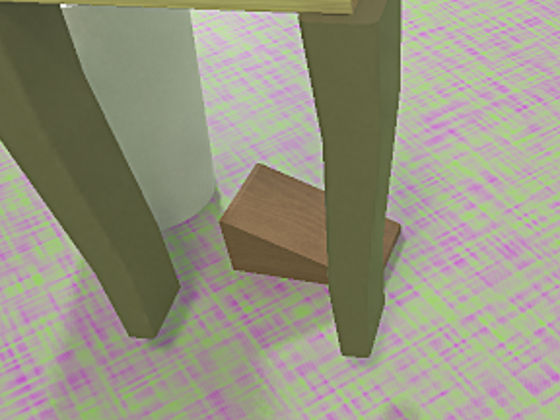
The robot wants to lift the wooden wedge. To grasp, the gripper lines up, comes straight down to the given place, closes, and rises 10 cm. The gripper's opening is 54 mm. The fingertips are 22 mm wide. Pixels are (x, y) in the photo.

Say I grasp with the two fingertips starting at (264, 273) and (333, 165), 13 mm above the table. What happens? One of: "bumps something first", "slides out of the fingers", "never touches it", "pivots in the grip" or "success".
success
